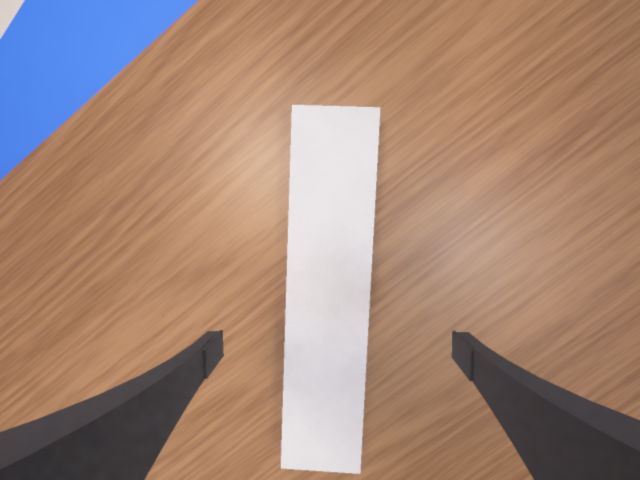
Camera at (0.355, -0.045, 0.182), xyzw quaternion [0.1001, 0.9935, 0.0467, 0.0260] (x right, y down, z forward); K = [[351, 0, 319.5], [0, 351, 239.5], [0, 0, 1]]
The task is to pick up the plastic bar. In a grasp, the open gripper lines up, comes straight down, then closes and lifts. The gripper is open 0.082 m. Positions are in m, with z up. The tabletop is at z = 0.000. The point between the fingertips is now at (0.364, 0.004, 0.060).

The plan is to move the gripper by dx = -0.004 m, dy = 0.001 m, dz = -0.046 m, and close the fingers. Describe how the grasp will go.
It's held firmly, and lifts cleanly.
